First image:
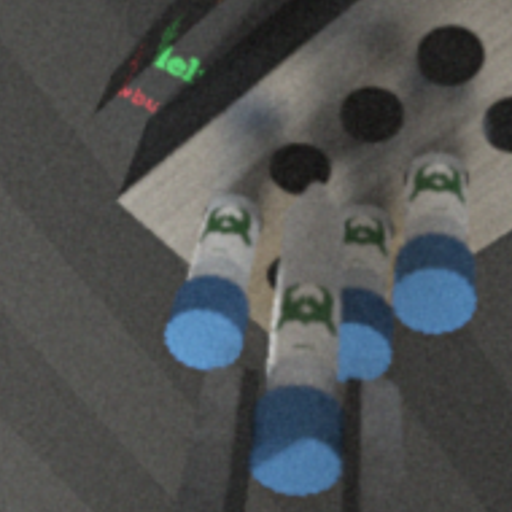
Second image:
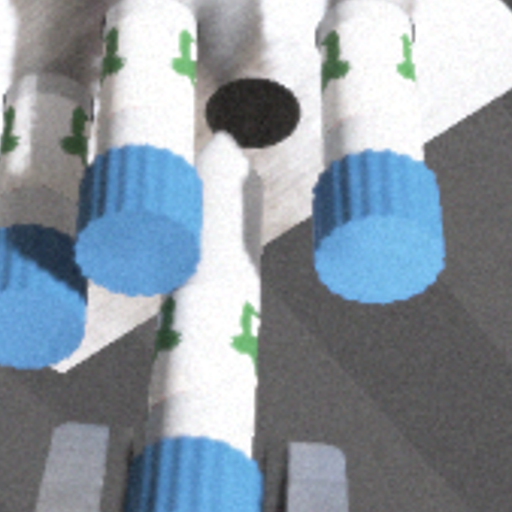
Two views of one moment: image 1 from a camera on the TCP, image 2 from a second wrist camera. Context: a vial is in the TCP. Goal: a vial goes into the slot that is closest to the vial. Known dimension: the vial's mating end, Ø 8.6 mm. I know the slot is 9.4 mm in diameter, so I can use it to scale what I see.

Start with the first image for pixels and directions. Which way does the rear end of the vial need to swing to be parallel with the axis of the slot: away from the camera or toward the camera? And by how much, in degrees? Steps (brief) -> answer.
If it were straight, the vial would be seen about 33° from end-on
It's seen about 38° from end-on
Its rear end leans 38 - 33 = 5° away from the camera, so its tip points toward the camera
Answer: 5 deg toward
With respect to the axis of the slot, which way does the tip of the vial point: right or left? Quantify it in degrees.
3 deg left
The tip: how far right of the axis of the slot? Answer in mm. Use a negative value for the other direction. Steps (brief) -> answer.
Tip at (317, 187), slot at (299, 169)
Gap along the axis ≈ 4.2 mm
Pushed straight in, it lands at (319, 172)
Its miss has a component of 19.9 px right
Scale that way ≈ 6.71 px/mm
Offset = 19.9 / 6.71 = 3.0 mm
Answer: +3.0
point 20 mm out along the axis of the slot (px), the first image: (285, 247)
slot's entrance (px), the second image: (252, 113)
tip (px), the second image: (222, 140)
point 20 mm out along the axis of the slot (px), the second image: (252, 261)
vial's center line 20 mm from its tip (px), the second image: (211, 278)
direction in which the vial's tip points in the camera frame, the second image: [0.11, -0.67, 0.74]
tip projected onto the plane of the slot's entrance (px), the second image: (222, 111)
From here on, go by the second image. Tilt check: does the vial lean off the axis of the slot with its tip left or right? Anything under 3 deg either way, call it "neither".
neither
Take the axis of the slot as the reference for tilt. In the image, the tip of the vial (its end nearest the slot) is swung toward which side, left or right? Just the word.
right
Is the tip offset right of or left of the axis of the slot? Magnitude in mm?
2.9 mm left
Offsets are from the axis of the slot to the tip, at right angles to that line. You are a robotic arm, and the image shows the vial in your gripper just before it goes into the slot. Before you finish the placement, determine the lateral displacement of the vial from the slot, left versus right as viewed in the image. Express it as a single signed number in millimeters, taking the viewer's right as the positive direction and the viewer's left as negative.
-2.9 mm
